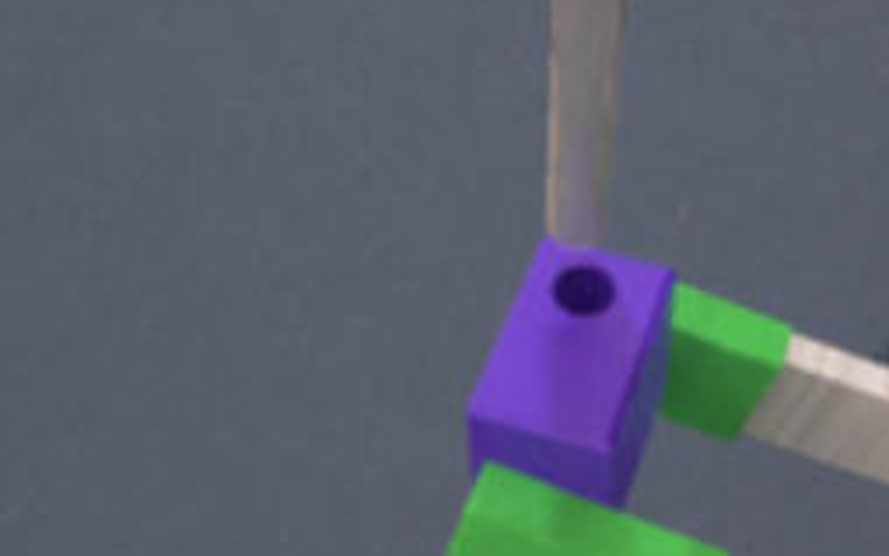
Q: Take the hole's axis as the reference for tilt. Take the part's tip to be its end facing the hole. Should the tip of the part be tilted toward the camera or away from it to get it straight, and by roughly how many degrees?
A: Toward the camera, 13.9°
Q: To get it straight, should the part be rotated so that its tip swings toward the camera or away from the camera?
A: Toward the camera
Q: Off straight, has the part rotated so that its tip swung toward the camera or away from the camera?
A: Away from the camera
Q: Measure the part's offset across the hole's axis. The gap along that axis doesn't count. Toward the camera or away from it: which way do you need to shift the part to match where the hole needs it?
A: Toward
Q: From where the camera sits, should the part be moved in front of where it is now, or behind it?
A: in front
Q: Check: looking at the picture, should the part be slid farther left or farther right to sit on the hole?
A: Farther right
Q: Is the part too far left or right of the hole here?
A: left
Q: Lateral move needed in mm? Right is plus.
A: 1 mm
